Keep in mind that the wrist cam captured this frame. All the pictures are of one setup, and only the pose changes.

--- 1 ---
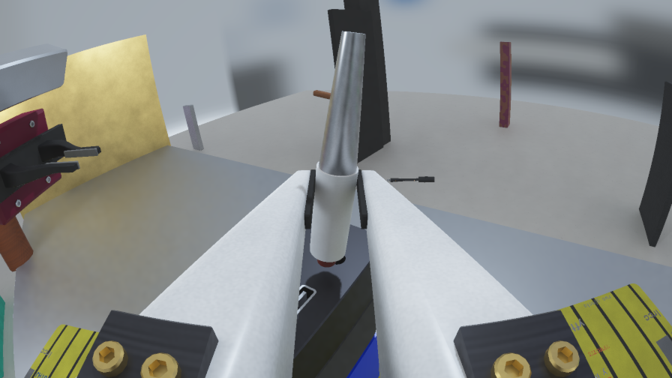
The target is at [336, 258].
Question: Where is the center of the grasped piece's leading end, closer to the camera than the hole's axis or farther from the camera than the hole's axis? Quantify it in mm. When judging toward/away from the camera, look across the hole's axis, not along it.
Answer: 7.6 mm closer
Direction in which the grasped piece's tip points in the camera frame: [-0.10, 0.86, 0.50]
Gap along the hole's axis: 5.5 mm

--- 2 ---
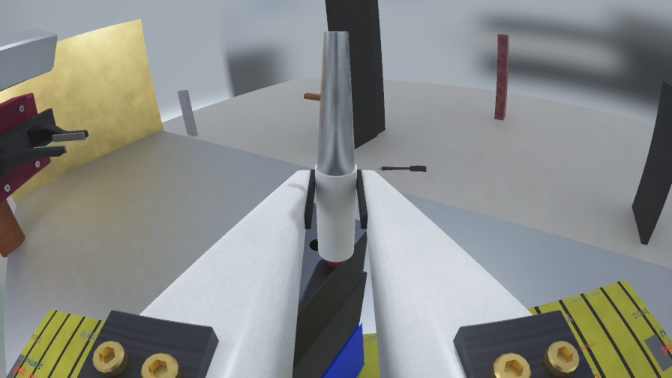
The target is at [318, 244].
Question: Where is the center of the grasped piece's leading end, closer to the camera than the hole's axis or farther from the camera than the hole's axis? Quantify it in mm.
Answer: 9.8 mm closer
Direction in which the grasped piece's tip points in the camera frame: [0.00, 0.86, 0.51]
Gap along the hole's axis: 0.3 mm

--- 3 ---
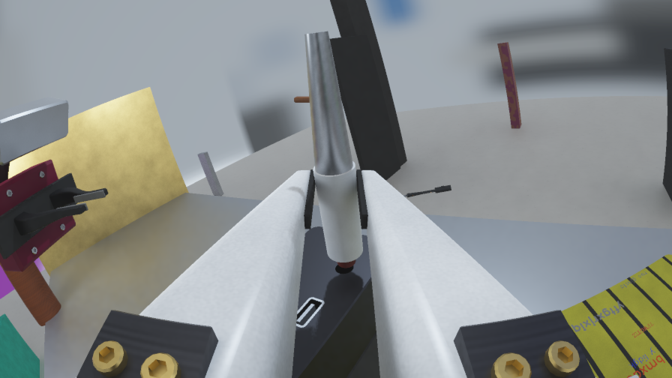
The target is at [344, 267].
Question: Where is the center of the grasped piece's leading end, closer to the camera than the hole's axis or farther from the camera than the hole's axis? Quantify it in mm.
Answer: 2.7 mm closer
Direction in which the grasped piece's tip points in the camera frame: [0.12, 0.87, 0.48]
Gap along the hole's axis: 5.0 mm

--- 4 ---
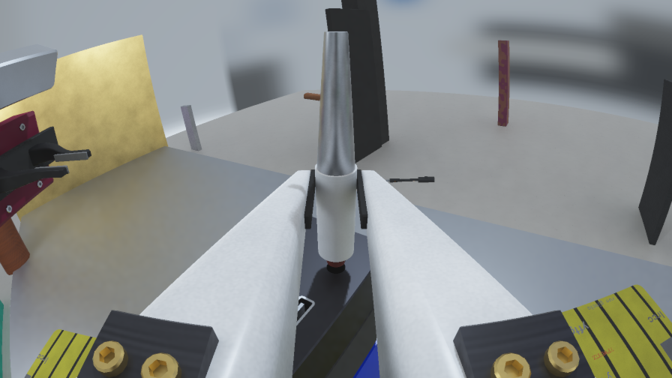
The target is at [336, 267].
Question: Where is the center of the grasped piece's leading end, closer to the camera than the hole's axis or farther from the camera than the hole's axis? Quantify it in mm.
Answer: 0.0 mm
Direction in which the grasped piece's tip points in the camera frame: [0.00, 0.86, 0.51]
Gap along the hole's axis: 3.3 mm
